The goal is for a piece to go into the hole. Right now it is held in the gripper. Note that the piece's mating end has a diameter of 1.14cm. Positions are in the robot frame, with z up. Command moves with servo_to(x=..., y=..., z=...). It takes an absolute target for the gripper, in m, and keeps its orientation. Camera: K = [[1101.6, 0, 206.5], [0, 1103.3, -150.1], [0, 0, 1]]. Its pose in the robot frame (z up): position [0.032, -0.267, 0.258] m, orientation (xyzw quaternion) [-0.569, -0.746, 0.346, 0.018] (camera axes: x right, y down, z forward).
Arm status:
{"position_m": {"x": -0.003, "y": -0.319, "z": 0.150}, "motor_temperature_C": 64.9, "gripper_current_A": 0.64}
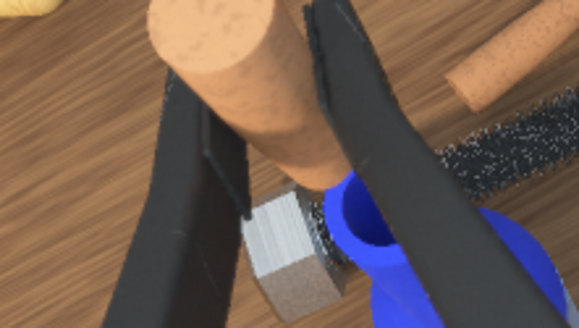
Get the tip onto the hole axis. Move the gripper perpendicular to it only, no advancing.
servo_to(x=-0.006, y=-0.320, z=0.150)

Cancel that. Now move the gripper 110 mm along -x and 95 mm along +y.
servo_to(x=-0.113, y=-0.224, z=0.150)
